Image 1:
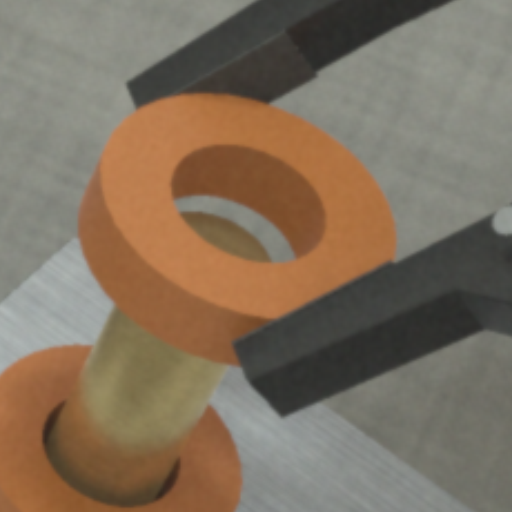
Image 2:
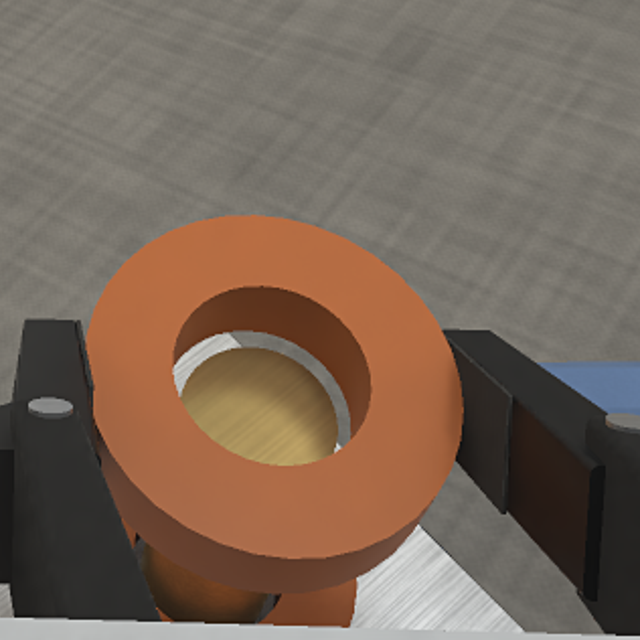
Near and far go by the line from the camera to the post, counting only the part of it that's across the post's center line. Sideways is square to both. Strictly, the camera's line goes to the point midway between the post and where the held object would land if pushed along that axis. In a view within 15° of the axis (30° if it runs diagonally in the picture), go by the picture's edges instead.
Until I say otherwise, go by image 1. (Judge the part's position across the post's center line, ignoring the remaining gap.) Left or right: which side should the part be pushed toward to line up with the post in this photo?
left
